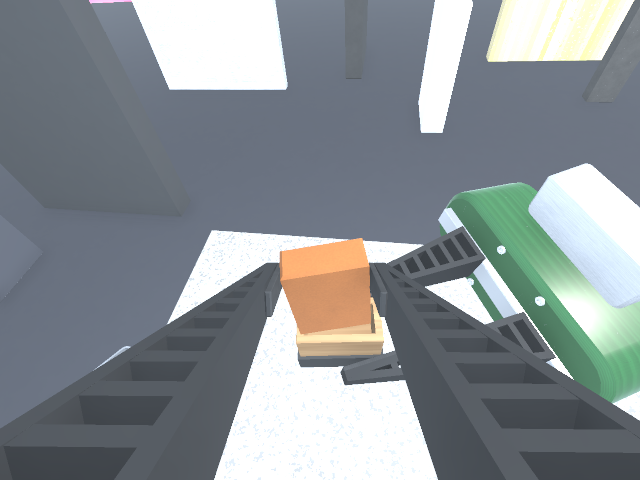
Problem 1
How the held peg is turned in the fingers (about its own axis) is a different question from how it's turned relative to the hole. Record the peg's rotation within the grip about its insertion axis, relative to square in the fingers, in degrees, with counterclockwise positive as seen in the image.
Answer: +7°

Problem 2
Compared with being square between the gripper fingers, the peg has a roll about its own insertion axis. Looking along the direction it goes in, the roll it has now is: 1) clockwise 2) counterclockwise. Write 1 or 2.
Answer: 2

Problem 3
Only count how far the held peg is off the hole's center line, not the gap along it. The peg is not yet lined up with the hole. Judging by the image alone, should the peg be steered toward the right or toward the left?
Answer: Toward the right

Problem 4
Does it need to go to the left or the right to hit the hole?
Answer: right

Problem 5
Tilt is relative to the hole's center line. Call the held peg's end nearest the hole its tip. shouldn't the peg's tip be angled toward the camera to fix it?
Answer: no

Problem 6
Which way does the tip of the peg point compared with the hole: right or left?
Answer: Right

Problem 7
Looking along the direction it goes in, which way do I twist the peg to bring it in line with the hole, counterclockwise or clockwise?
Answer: Twist it 6° clockwise.

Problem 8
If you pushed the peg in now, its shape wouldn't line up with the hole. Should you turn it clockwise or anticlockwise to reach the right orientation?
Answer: Turn it clockwise.
